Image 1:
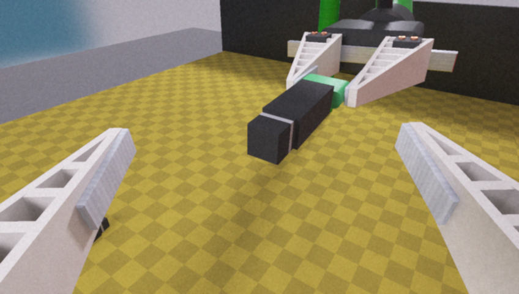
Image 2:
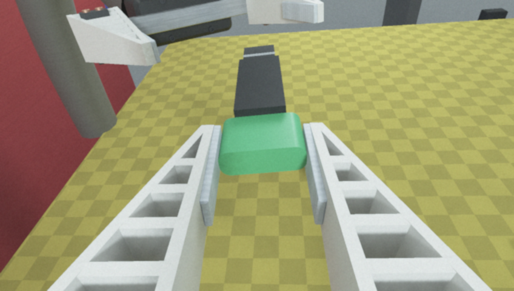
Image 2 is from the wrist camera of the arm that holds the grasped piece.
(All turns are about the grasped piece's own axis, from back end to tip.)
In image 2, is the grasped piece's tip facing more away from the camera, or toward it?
Away
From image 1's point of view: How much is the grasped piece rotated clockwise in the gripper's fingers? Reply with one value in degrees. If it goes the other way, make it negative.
5
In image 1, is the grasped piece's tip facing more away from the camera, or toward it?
Toward
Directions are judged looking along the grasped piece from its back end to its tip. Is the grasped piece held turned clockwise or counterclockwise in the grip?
Counterclockwise
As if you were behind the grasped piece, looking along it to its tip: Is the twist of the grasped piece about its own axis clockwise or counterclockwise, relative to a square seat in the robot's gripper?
Counterclockwise
